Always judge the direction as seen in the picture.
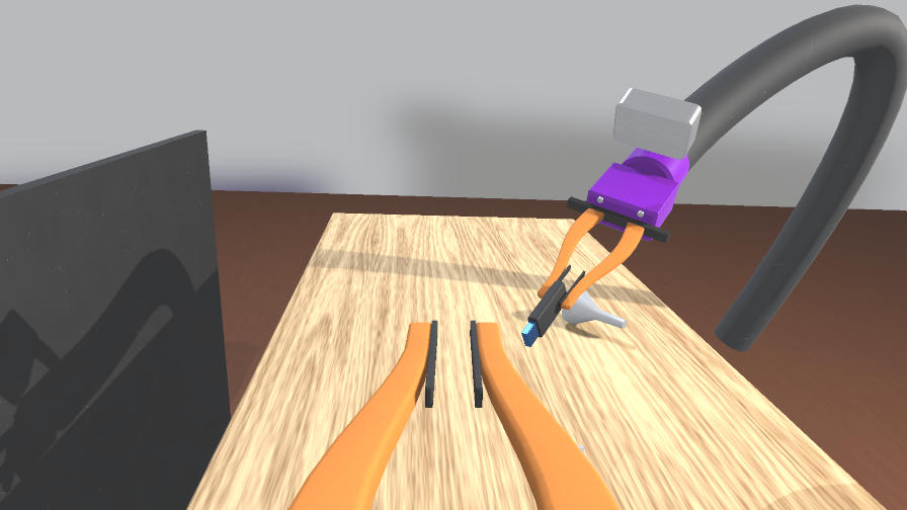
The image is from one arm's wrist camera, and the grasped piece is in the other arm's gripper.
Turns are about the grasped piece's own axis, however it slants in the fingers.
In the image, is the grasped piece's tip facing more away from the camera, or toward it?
Toward
